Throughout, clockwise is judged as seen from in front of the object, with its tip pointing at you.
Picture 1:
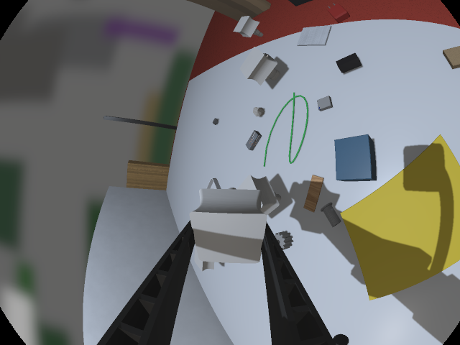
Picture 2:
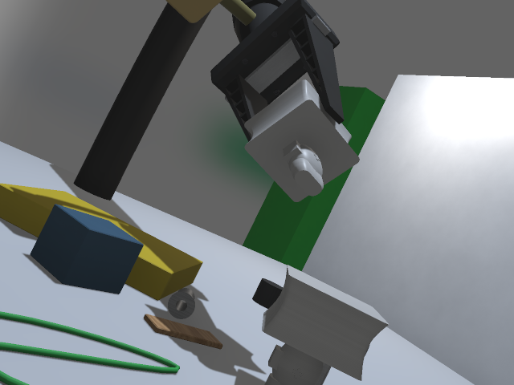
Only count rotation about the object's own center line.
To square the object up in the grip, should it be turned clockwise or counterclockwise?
Counterclockwise
